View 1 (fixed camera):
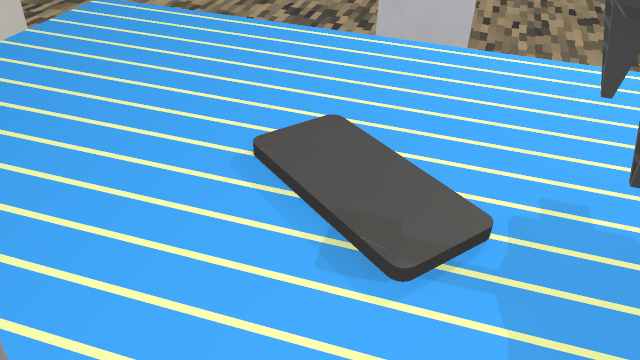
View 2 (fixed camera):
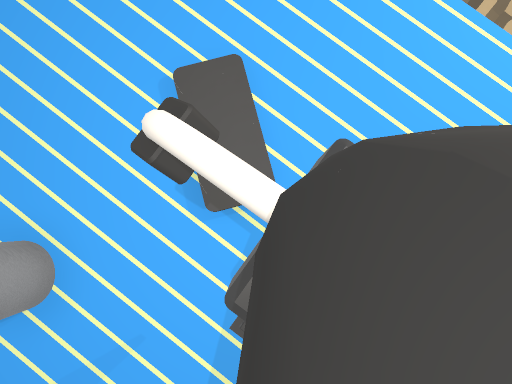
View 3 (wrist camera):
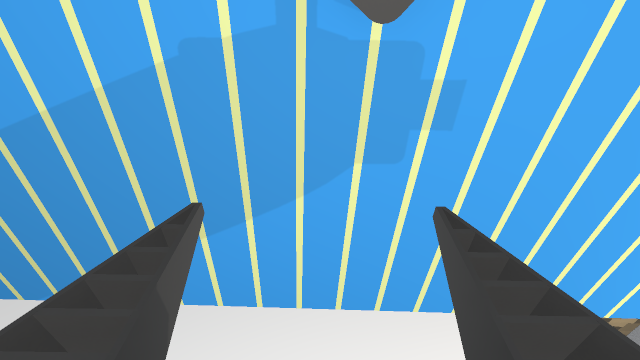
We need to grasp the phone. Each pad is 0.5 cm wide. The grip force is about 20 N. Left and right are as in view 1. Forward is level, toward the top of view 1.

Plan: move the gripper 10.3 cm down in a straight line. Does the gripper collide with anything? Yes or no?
Yes
